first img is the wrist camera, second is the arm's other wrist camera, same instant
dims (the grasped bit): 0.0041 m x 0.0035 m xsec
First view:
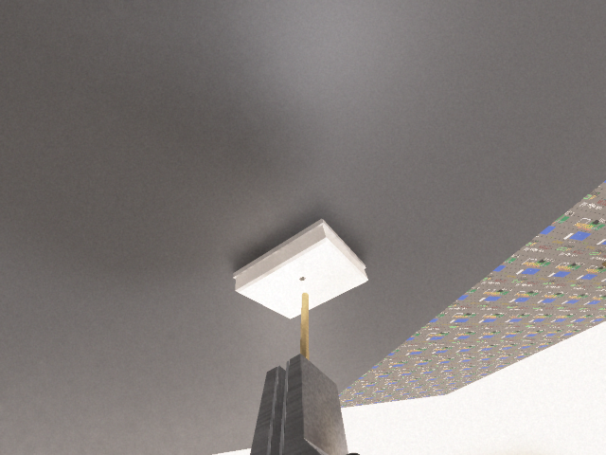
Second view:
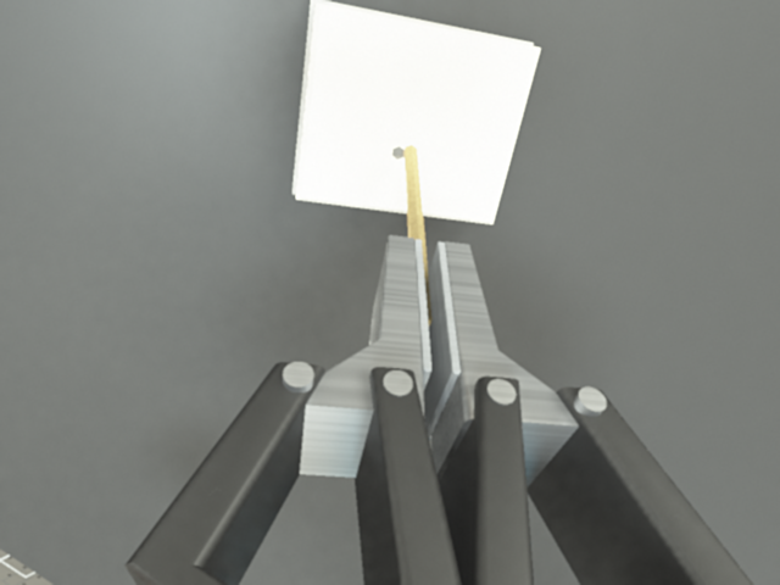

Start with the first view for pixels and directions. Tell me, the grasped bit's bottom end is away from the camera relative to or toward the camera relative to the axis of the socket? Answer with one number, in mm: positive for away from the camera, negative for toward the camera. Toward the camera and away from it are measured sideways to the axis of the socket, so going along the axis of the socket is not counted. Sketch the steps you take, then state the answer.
The first view: leading end at (305, 294), socket at (302, 278)
The second view: leading end at (410, 150), socket at (398, 153)
Let g be the gap along the axis, d the offset away from the first view's camera, and s the offset to the right in the first view
s ≈ 0.0 mm
In the first view it looks 9.3 mm out along the axis: 0.82 g + 0.57 d = 9.3
In the second view it looks 3.3 mm across the axis (right is positive): 0.97 d - 0.25 s = 3.3
Solving: g = 9.0 mm, d = 3.4 mm
Answer: 3.4

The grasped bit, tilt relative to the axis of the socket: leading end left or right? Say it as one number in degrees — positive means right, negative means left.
7

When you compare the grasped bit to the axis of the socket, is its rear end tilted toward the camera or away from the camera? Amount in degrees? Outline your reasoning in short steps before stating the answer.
If it were straight, the grasped bit would be seen about 59° from end-on
It's seen about 40° from end-on
Its rear end leans 59 - 40 = 19° toward the camera, so its leading end points away from the camera
Answer: 19° toward
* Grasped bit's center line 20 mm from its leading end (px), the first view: (304, 319)
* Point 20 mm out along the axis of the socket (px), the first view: (307, 308)
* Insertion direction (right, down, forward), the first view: [-0.16, -0.69, 0.71]
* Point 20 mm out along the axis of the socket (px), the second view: (409, 168)
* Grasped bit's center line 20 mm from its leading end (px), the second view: (413, 190)
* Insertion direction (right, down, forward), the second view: [-0.14, -0.45, 0.88]
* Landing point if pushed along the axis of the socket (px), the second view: (405, 144)
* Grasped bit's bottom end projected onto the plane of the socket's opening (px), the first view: (302, 282)

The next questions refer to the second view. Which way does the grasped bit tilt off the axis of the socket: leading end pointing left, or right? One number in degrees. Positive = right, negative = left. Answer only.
7

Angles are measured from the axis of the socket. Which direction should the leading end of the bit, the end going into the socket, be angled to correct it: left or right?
left
